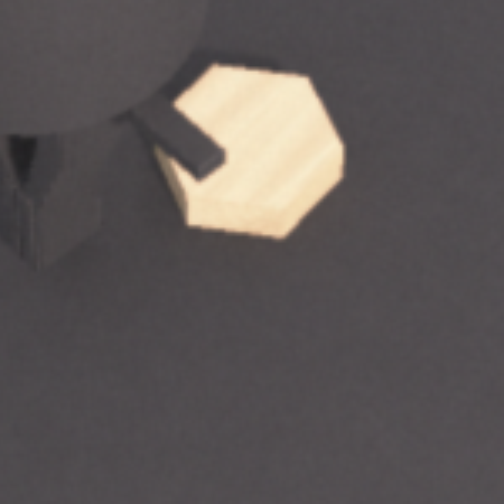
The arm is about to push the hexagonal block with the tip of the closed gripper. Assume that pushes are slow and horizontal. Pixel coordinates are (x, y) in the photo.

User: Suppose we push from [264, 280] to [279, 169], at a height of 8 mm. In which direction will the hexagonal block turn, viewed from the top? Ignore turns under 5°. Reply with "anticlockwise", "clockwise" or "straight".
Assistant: anticlockwise
